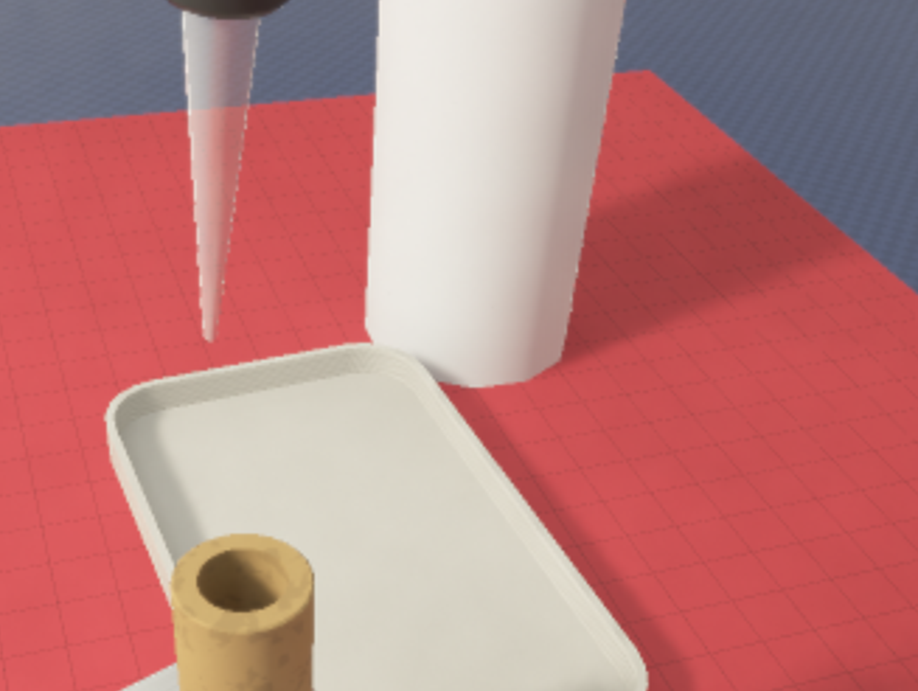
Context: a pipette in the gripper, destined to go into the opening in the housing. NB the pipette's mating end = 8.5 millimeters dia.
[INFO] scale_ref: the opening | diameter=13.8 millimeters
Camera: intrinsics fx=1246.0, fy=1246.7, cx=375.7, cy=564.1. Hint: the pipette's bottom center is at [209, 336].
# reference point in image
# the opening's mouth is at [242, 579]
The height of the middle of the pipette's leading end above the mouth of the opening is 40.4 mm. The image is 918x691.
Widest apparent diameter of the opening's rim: 93 px
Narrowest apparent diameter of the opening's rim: 64 px
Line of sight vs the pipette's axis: 54 deg
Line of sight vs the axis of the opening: 46 deg
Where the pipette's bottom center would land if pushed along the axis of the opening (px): [221, 564]
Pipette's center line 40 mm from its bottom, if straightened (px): [194, 19]

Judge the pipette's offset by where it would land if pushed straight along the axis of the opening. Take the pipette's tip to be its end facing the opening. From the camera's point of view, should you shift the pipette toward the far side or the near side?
The near side

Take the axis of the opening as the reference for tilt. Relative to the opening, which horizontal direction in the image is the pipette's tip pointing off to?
Left

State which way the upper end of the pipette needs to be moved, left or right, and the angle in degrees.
Left, 4 degrees

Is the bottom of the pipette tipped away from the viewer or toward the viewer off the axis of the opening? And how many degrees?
Away, 4 deg
